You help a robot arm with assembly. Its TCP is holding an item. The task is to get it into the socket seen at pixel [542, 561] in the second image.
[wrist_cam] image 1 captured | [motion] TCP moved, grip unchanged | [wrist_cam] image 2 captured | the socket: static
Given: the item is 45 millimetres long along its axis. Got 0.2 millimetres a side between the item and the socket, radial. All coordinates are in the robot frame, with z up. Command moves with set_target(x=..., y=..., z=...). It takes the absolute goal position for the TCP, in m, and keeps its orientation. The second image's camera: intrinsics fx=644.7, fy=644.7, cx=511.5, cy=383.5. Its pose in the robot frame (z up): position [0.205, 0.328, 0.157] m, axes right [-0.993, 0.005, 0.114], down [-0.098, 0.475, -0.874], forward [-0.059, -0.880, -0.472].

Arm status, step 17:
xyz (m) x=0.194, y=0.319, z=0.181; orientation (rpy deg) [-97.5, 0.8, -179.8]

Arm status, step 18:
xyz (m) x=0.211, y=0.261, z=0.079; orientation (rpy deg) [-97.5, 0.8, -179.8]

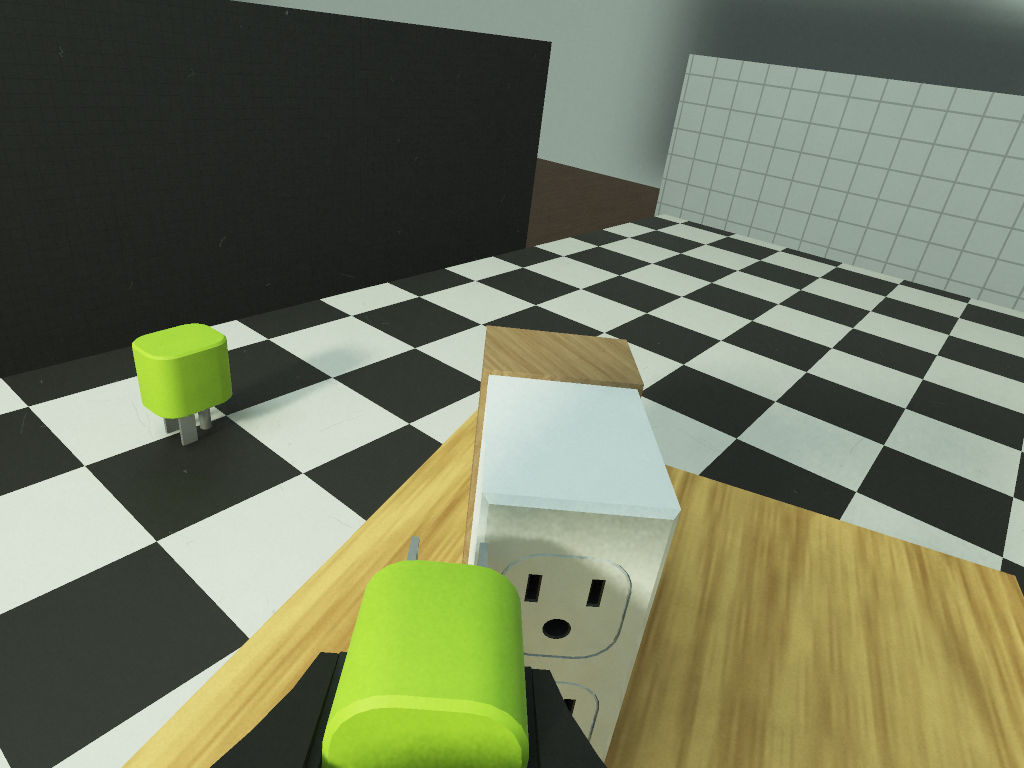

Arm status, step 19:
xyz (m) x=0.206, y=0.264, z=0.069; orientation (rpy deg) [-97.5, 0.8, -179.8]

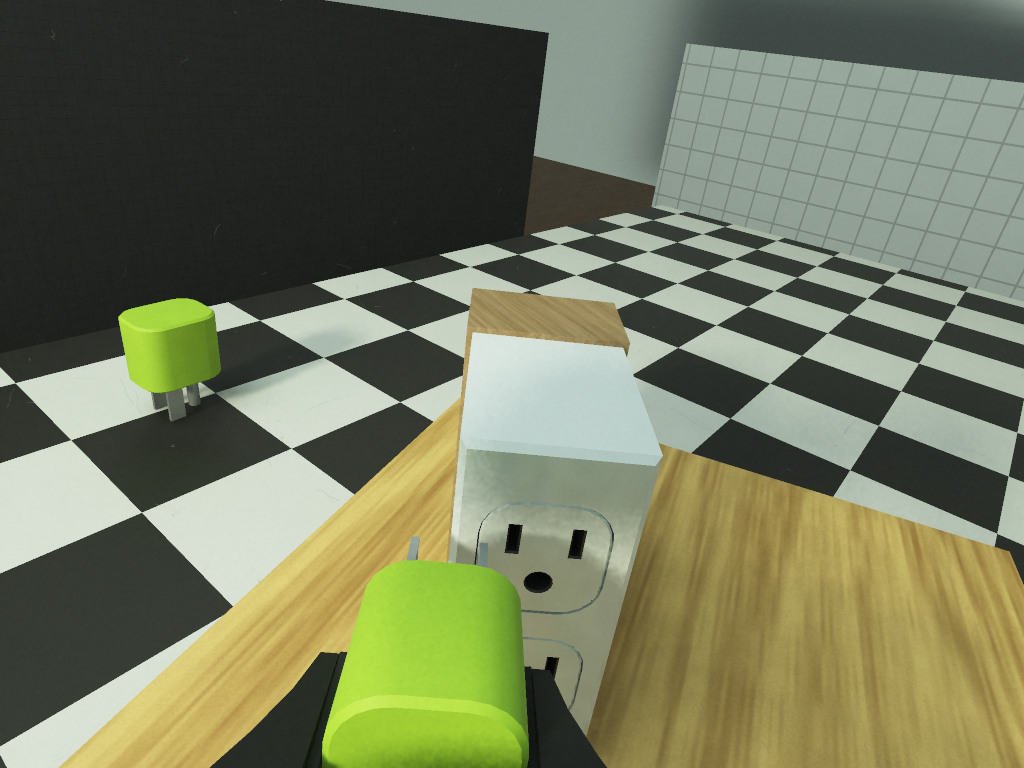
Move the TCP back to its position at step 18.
set_target(x=0.211, y=0.261, z=0.079)

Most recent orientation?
[-97.5, 0.8, -179.8]

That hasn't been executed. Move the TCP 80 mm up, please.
set_target(x=0.206, y=0.264, z=0.149)
